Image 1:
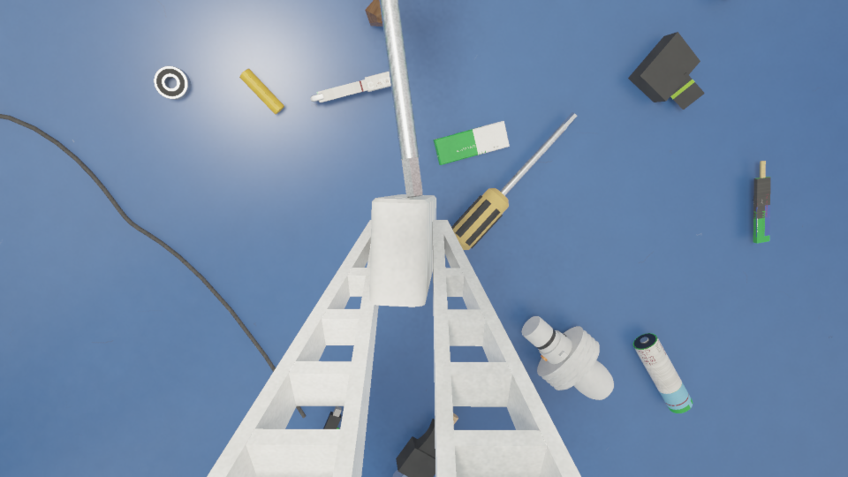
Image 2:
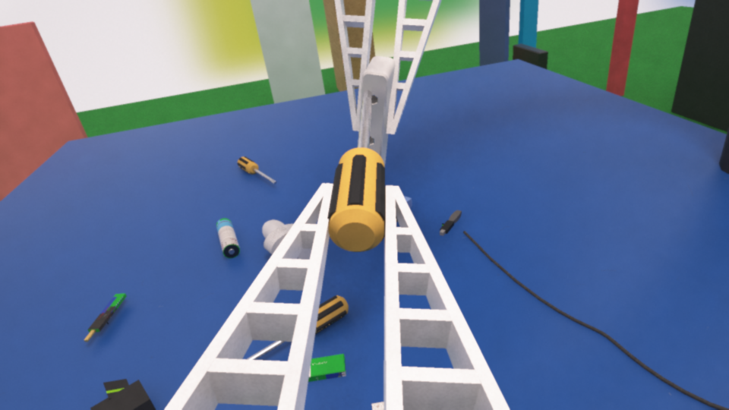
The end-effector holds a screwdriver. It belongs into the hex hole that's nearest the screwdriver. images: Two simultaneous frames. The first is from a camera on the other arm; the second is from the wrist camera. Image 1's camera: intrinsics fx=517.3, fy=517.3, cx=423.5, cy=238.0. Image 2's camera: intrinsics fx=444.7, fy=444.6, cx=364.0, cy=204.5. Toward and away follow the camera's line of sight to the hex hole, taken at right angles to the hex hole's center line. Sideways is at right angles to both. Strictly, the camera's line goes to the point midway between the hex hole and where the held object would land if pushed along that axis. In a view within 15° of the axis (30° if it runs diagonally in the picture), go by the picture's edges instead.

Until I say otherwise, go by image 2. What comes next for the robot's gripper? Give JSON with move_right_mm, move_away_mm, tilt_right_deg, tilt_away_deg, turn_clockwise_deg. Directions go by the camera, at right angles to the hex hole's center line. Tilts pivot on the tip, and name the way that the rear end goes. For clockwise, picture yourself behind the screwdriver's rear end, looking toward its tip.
{"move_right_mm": 3.9, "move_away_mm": 1.8, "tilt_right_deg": -9, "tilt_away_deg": 4, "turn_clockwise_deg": -1}
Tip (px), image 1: (415, 196)
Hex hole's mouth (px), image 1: (404, 197)
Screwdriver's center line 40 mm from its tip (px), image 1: (394, 40)
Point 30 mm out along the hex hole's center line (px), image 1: (408, 83)
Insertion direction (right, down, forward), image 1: [-0.03, 0.99, 0.10]
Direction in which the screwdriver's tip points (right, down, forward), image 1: [0.13, 0.99, 0.10]
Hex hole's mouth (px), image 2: (373, 99)
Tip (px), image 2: (367, 94)
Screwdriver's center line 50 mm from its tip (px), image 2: (364, 138)
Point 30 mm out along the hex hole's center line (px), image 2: (361, 124)
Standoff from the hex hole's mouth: 0.5 mm
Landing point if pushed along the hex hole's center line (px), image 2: (367, 93)
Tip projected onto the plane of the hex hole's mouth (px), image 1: (415, 198)
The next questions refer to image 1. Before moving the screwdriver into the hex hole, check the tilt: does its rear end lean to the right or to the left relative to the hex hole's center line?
Left
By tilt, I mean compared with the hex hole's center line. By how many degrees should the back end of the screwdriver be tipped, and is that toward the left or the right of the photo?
9°, toward the right.
